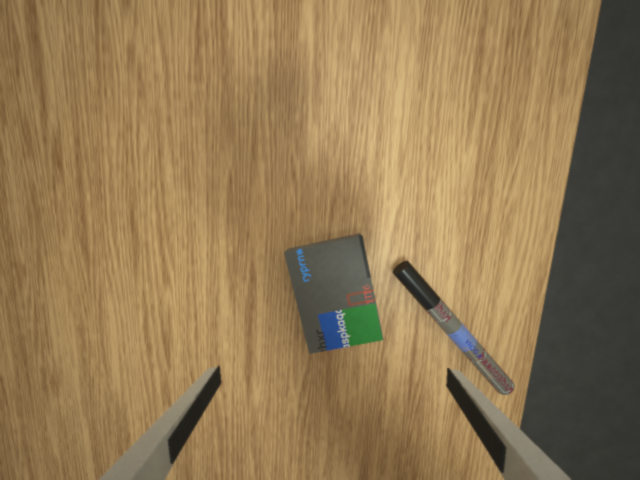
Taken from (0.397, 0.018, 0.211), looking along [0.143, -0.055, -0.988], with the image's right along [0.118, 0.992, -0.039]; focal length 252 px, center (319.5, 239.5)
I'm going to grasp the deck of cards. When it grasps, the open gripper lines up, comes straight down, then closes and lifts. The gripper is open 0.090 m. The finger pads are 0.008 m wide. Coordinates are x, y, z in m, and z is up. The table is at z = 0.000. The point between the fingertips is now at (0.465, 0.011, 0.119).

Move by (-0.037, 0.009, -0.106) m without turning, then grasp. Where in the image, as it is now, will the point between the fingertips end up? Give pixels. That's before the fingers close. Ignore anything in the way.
(336, 241)

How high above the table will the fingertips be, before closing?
0.013 m

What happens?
It slips out as the fingers close.

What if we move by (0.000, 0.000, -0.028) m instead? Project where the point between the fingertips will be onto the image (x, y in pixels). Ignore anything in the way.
(331, 338)

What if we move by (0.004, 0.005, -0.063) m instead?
(339, 314)

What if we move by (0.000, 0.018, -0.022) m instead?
(367, 341)

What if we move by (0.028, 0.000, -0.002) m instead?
(338, 432)

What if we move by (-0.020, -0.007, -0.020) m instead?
(310, 309)

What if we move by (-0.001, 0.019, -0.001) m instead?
(379, 366)

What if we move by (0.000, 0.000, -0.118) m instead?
(330, 282)
